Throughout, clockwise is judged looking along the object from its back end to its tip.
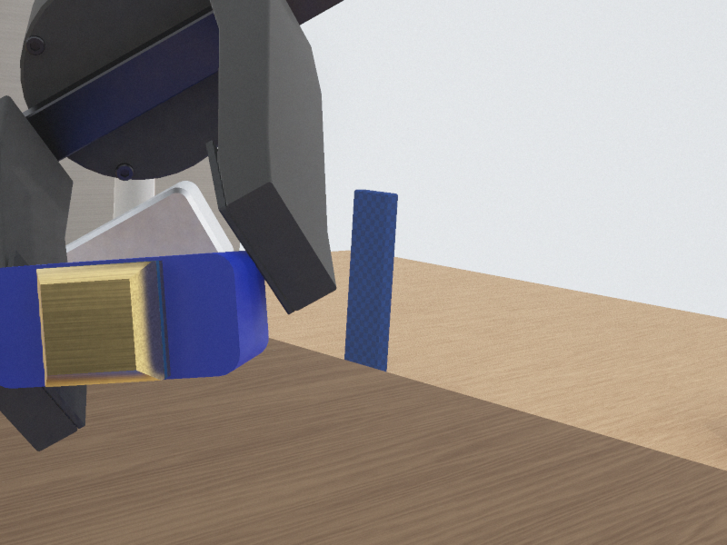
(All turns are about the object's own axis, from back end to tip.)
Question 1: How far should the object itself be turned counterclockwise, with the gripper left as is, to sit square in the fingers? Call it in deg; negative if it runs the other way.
-25
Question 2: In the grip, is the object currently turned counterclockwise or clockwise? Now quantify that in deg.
25° counterclockwise
